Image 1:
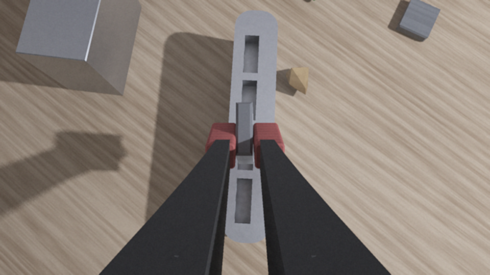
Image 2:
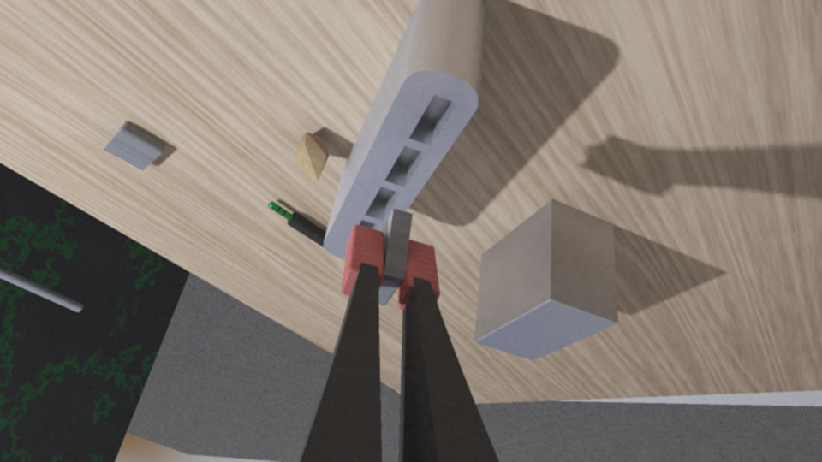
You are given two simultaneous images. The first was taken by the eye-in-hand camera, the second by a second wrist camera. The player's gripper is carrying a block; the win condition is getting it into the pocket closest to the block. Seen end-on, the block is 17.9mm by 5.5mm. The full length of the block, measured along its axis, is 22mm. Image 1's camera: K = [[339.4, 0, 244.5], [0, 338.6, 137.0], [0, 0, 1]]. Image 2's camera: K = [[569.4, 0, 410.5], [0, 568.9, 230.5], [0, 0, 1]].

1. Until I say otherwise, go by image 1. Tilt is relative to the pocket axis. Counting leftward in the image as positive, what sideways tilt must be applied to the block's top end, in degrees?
-2°

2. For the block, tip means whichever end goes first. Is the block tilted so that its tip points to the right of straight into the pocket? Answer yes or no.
yes

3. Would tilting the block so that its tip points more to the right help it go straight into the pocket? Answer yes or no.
no

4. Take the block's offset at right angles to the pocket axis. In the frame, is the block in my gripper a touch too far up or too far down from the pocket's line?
down

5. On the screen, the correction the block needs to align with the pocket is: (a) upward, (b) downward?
(a) upward

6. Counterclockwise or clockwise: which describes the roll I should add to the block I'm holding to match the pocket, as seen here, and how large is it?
Clockwise, 3°.

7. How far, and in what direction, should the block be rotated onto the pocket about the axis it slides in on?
3 degrees clockwise
